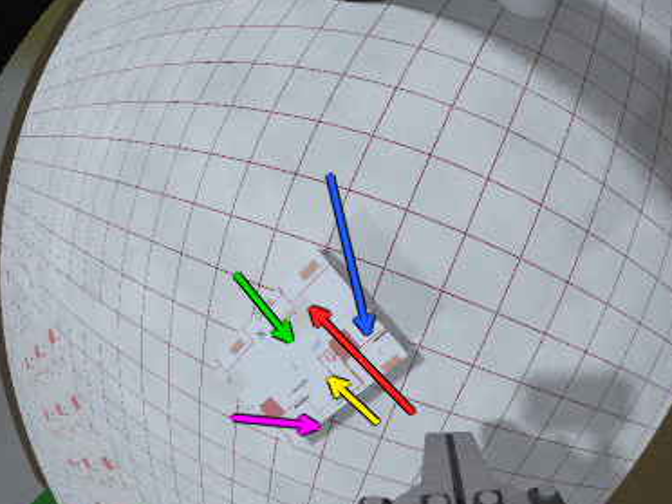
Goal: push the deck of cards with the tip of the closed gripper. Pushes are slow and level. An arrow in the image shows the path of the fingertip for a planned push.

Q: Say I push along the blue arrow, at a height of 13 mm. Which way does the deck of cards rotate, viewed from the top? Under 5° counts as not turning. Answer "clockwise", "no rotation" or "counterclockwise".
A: clockwise
